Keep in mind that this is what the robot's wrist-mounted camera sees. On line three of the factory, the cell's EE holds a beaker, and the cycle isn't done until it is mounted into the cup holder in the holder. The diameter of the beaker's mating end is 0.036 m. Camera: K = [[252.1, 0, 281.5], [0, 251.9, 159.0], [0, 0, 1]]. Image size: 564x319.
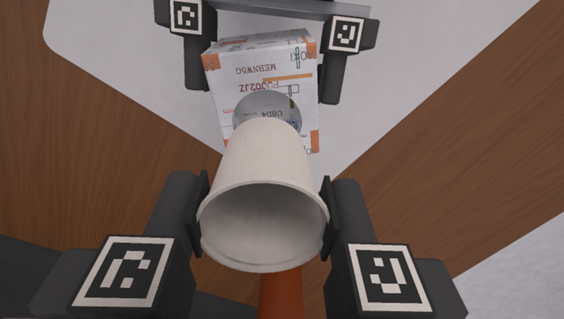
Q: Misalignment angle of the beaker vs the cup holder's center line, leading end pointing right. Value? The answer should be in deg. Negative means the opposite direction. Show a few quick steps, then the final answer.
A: Leading end at [265, 151]
30 mm back along its center line: [264, 193]
If it were straight, that would be at [263, 193]
The difference has a component of 1.6 px right
At about 2.66 px/mm, that's 1.6 / 2.66 = 0.6 mm
Its back end leans asin(0.6 / 30) = 1° that way, so its leading end points left
Answer: -1
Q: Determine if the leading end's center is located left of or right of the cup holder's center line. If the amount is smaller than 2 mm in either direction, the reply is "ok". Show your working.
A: Leading end at [265, 151], cup holder at [267, 123]
Gap along the axis ≈ 28.2 mm
Pushed straight in, it lands at [267, 125]
Its miss has a component of 0.2 px right
Scale that way ≈ 1.76 px/mm
Offset = 0.2 / 1.76 = 0.1 mm
Answer: ok
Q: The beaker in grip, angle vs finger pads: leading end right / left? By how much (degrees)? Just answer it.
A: left, 1 degree
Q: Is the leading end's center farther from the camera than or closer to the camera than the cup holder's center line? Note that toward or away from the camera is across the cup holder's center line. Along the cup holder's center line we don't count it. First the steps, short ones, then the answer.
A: Leading end at [265, 151], cup holder at [267, 123]
Gap along the axis ≈ 28.2 mm
Pushed straight in, it lands at [267, 125]
Its miss has a component of 1.6 px farther from the camera
Scale that way ≈ 1.6 px/mm
Offset = 1.6 / 1.6 = 1.0 mm
Answer: farther
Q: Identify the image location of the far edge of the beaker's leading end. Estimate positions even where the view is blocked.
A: [263, 181]
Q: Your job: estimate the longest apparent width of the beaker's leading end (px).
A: 76 px
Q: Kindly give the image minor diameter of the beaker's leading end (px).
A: 64 px
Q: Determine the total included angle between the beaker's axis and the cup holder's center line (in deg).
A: 1 degree
